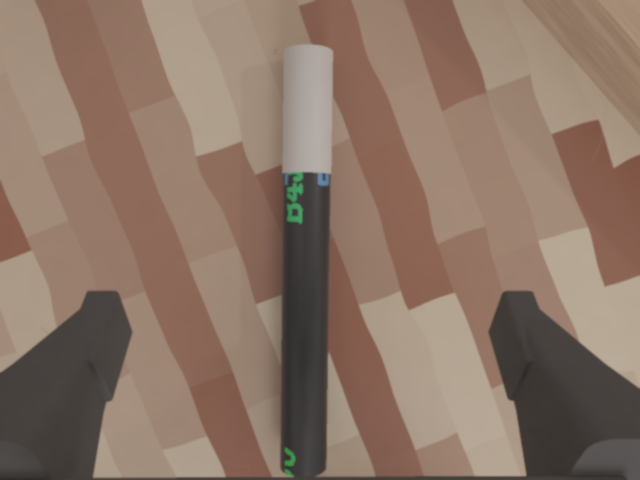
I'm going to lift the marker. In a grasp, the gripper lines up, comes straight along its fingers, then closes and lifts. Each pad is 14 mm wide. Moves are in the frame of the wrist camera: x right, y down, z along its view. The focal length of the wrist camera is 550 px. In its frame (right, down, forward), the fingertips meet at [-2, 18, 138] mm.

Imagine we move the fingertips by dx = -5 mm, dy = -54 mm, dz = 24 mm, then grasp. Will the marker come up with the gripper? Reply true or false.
false
